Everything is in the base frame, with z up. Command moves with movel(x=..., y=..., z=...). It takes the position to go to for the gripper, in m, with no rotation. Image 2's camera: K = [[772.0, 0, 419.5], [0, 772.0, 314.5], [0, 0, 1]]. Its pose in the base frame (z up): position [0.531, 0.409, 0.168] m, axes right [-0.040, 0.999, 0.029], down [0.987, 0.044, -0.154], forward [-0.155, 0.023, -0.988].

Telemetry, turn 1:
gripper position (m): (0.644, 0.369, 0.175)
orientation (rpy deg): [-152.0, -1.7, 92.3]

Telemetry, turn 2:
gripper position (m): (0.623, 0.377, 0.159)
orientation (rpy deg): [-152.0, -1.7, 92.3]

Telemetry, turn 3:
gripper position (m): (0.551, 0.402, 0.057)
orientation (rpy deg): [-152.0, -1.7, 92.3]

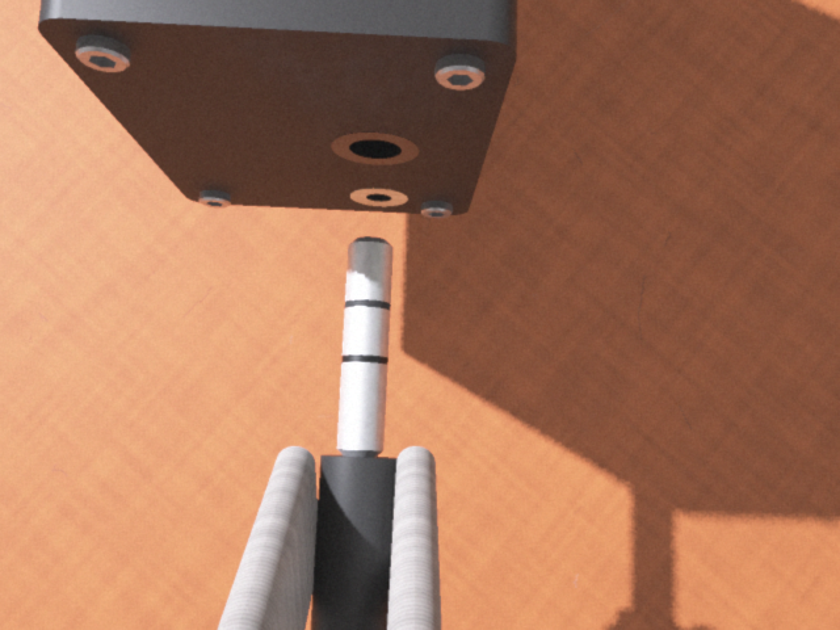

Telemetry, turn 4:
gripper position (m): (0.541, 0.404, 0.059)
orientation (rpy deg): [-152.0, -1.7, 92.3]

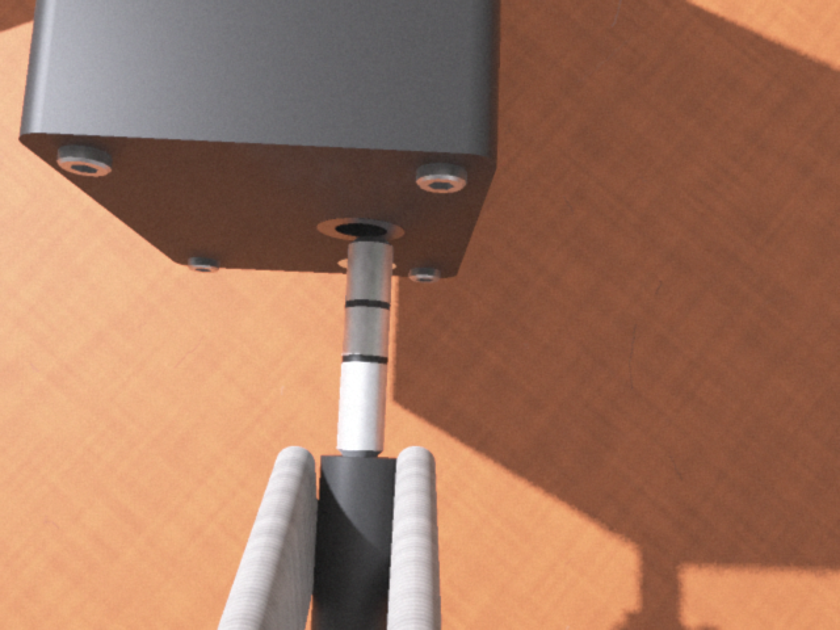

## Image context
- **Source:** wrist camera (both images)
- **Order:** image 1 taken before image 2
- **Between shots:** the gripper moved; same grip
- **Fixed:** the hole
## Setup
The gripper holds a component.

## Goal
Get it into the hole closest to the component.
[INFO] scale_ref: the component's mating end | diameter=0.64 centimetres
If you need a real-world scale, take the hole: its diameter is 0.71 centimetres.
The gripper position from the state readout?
(0.541, 0.404, 0.059)
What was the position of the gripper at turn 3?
(0.551, 0.402, 0.057)
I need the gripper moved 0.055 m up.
movel(x=0.541, y=0.404, z=0.114)
